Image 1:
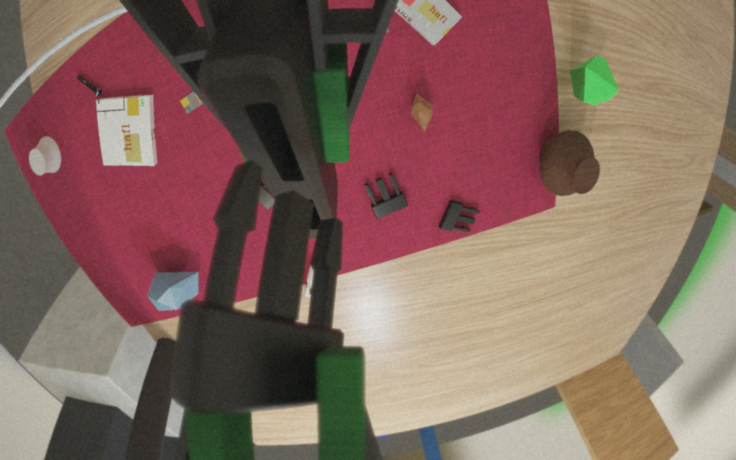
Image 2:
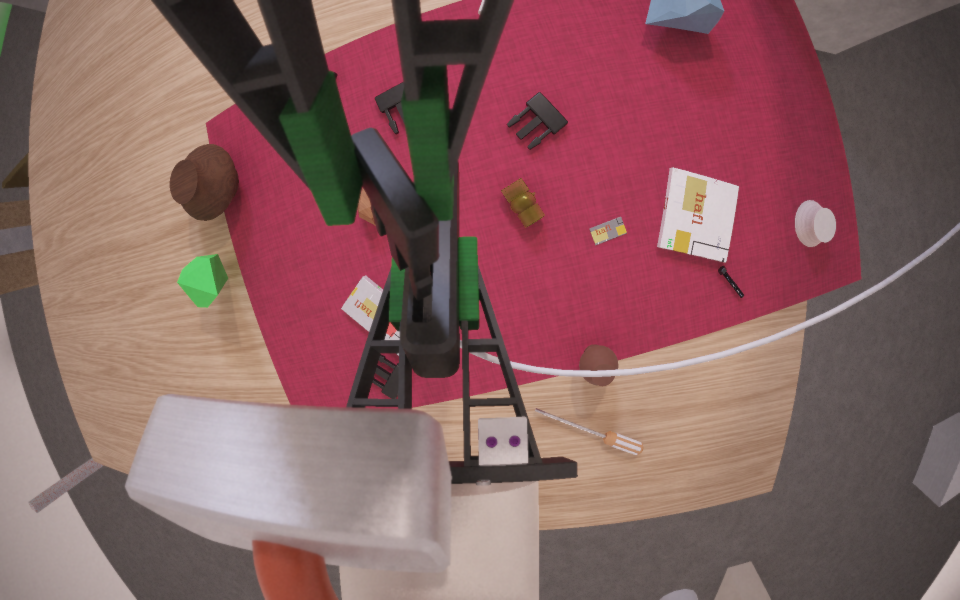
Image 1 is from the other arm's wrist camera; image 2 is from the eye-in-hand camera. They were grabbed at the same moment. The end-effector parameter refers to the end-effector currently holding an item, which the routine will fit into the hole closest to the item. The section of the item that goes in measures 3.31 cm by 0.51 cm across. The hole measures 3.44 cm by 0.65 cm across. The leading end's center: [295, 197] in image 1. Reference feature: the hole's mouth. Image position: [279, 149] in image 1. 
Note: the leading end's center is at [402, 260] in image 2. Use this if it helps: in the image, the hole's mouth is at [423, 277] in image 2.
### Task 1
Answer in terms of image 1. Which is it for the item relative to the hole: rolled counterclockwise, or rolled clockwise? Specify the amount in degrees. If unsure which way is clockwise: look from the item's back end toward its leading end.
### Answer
Counterclockwise, 30.3 degrees
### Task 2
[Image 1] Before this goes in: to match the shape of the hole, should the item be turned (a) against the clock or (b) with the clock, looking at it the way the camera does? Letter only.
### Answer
b
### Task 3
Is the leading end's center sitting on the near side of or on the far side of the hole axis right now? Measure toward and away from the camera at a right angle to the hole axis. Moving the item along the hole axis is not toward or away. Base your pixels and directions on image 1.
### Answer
Near side
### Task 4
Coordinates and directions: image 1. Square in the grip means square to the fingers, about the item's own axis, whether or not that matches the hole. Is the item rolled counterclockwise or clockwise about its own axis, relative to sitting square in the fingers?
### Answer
Counterclockwise
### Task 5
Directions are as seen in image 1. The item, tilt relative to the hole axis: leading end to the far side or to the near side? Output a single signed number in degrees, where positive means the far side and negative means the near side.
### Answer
3.7
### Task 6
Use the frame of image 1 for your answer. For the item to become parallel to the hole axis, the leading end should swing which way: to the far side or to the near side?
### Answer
Near side
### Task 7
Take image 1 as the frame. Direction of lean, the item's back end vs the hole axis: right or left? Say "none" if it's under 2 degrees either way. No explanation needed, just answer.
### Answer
Left
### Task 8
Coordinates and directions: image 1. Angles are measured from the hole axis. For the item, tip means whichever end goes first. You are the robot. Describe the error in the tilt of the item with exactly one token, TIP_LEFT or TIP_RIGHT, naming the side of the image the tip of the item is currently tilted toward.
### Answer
TIP_RIGHT
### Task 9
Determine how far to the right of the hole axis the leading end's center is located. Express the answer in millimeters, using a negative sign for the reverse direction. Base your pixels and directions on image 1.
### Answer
5
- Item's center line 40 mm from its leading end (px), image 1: [268, 397]
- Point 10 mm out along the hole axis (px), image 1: [274, 189]
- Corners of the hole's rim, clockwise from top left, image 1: [242, 104], [274, 101], [305, 181], [282, 181]
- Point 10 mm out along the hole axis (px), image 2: [420, 261]
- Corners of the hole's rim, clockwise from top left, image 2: [417, 238], [434, 237], [431, 322], [411, 322]
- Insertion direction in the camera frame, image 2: [0.01, 0.48, 0.88]
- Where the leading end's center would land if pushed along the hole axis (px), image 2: [408, 280]
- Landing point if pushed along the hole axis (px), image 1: [300, 146]
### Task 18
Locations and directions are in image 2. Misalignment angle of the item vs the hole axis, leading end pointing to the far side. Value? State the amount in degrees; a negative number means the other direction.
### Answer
6.0
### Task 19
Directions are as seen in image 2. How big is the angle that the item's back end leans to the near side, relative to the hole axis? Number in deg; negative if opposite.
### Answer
6.0
